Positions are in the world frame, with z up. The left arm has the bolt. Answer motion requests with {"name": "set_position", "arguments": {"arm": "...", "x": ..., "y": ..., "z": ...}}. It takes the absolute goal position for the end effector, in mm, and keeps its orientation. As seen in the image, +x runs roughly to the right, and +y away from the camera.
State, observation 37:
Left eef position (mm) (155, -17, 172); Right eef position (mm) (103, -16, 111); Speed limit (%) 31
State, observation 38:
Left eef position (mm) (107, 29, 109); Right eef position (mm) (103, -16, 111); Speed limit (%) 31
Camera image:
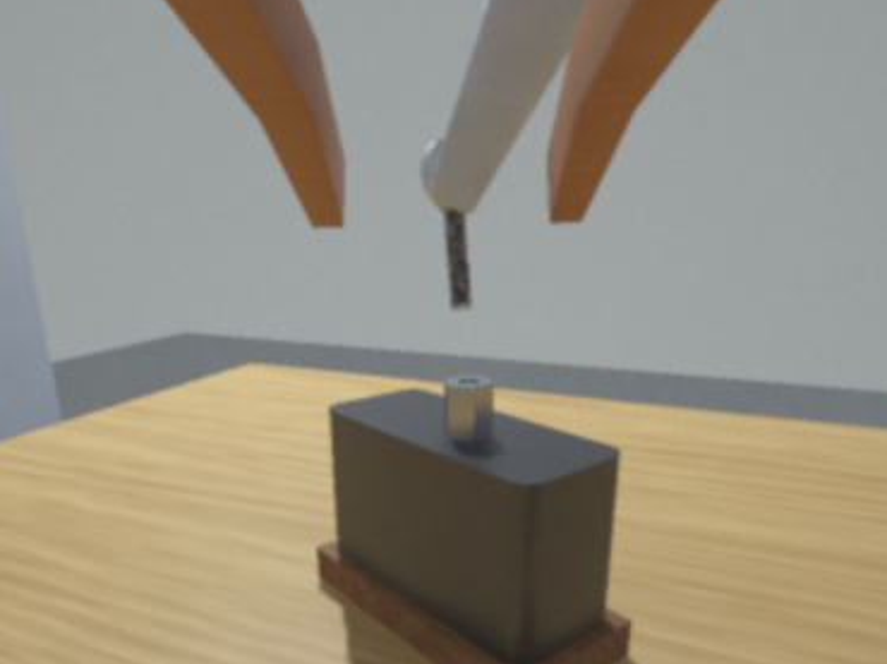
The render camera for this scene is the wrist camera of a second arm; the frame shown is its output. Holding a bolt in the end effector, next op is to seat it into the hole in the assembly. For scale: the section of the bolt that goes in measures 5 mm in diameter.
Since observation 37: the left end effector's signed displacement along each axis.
(-48, 46, -63)

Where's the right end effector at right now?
(103, -16, 111)

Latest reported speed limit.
31%

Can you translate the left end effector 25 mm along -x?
{"name": "set_position", "arguments": {"arm": "left", "x": 82, "y": 29, "z": 109}}
